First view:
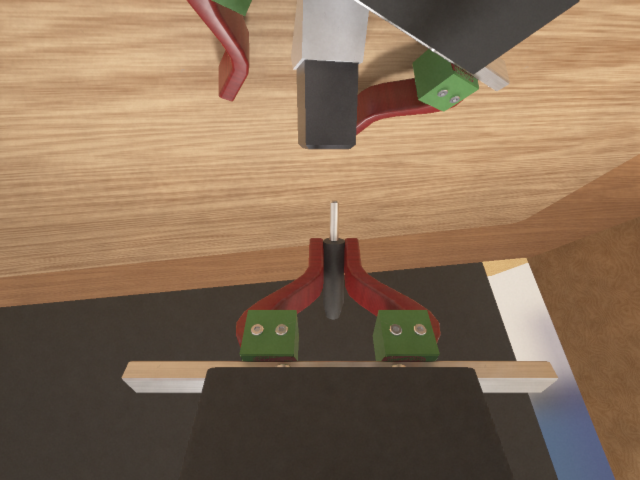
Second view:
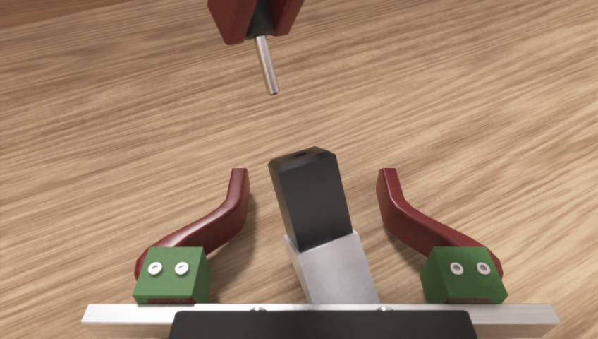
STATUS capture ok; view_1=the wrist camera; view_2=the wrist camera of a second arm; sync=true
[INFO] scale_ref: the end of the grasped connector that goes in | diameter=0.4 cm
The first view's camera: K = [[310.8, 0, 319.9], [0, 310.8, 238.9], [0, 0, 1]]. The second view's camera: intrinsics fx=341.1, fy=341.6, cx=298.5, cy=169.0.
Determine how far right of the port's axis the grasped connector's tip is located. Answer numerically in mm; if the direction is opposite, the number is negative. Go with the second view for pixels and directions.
-3.5
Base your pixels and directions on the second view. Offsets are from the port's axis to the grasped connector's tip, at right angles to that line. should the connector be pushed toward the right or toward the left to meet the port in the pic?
toward the right
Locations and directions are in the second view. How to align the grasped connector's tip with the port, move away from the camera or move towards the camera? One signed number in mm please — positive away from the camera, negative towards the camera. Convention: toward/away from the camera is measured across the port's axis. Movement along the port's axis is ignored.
+2.2
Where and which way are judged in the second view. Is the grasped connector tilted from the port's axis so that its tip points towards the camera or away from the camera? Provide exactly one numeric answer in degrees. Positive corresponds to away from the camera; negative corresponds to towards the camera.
0.0
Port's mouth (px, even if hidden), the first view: (325, 148)
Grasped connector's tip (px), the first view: (334, 200)
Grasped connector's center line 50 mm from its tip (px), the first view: (333, 304)
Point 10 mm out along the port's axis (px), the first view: (324, 174)
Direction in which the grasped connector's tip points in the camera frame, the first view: [0.00, -0.95, -0.32]
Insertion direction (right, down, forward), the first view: [0.00, -0.95, -0.32]
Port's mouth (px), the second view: (300, 154)
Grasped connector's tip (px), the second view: (274, 94)
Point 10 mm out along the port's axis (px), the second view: (293, 125)
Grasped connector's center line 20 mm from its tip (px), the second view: (256, 28)
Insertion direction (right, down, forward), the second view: [0.24, 0.94, 0.24]
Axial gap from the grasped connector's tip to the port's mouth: 21.1 mm
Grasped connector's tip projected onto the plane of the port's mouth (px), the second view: (290, 158)
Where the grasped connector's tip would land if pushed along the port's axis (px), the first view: (335, 148)
